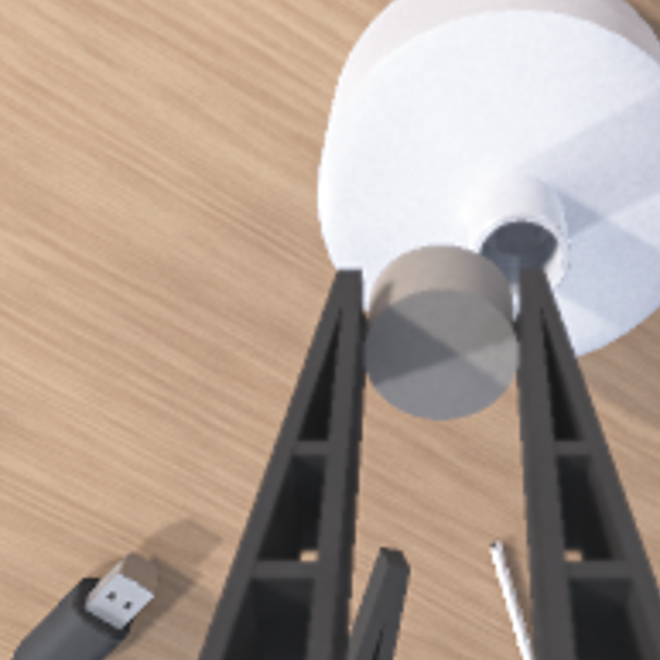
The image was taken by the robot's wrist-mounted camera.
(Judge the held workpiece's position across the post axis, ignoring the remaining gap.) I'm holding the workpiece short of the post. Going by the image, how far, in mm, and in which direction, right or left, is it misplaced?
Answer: 10 mm, left
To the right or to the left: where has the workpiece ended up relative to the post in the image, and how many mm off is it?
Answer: To the left, 10 mm
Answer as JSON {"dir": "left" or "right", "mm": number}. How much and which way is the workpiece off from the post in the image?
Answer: {"dir": "left", "mm": 10}
